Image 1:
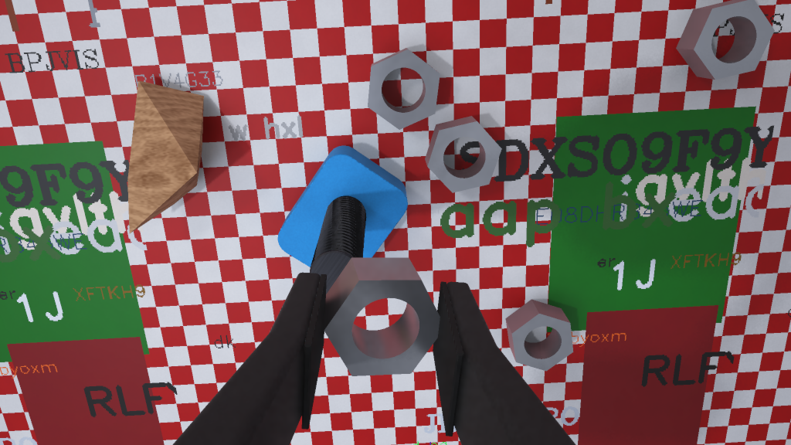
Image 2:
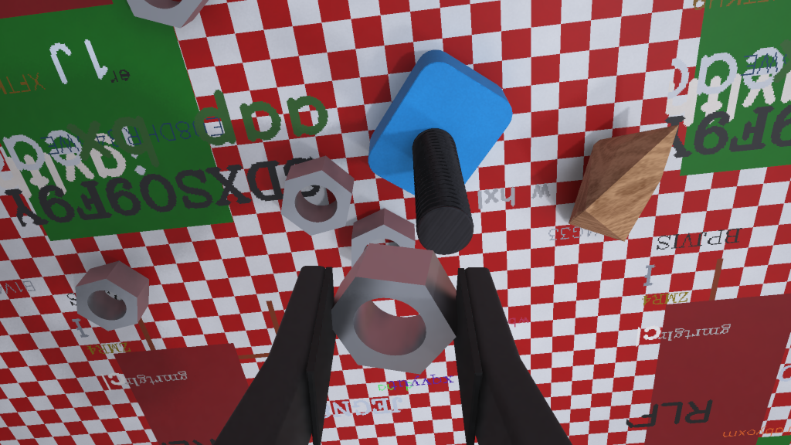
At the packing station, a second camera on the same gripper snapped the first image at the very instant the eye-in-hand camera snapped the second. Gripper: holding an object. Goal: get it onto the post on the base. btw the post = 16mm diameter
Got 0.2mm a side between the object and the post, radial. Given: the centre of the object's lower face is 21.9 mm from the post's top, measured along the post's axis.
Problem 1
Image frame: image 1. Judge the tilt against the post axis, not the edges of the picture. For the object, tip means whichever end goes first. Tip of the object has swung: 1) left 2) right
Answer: 1
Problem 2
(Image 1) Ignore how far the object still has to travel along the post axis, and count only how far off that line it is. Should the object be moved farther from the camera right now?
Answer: Yes
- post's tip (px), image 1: (335,275)
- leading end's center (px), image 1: (376,302)
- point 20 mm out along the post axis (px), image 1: (329,307)
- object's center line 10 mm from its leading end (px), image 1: (383,321)
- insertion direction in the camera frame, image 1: [-0.02, -0.33, 0.94]
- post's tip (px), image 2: (445,232)
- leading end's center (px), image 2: (400,290)
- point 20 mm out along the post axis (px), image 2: (451,275)
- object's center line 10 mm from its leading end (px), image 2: (392,317)
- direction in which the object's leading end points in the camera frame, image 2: [0.18, -0.50, 0.84]
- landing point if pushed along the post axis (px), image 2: (400,241)
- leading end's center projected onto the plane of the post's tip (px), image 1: (377,268)
